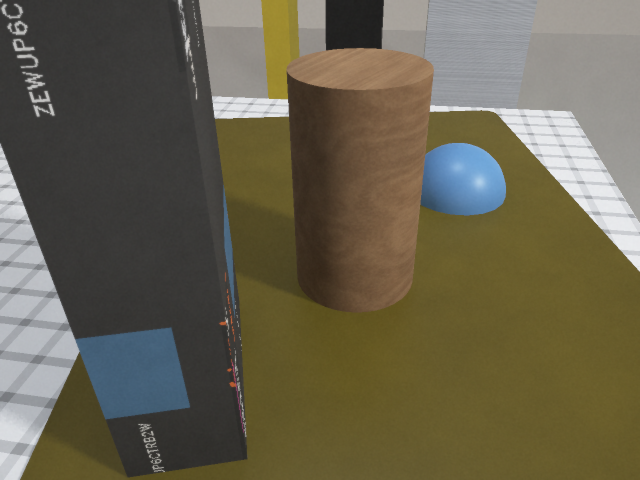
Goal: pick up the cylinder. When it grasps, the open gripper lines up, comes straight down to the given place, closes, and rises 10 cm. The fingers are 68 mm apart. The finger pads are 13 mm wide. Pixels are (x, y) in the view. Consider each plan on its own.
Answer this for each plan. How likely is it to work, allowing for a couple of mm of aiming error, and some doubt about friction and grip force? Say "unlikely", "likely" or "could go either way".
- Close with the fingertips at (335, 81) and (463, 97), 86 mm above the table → unlikely
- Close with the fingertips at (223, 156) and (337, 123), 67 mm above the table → unlikely
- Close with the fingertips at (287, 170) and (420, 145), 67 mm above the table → likely
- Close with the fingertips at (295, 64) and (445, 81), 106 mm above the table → could go either way
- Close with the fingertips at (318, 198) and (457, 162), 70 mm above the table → unlikely
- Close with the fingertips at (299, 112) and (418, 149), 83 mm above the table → likely
